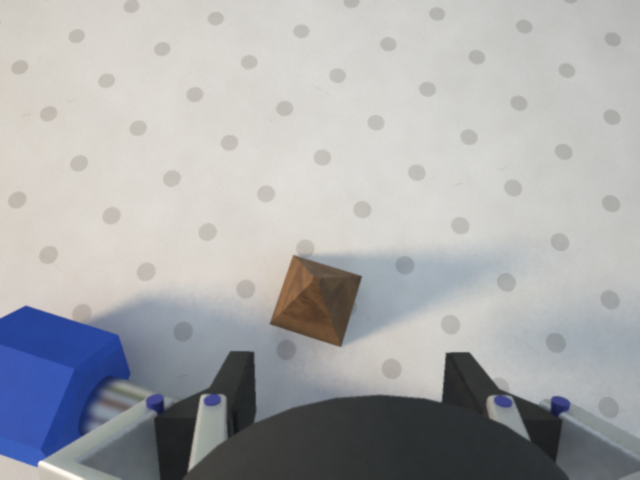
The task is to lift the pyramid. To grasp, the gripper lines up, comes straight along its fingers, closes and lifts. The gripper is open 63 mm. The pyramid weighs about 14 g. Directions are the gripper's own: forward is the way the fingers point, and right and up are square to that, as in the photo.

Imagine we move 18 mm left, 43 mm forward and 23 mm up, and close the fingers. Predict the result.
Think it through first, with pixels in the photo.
Open fingertips: (223, 274) and (376, 274)
Their height above the table: 32 mm
Way in: clear.
The fingers overlap it by 23 mm from their tips.
Width at the pads: 20 mm
Once gripped, the pads press on it about 20° from head-on.
Weight: about 14 g
Center of mass: (316, 295)
The pads can hold that.
Answer: It's held firmly, and lifts cleanly.
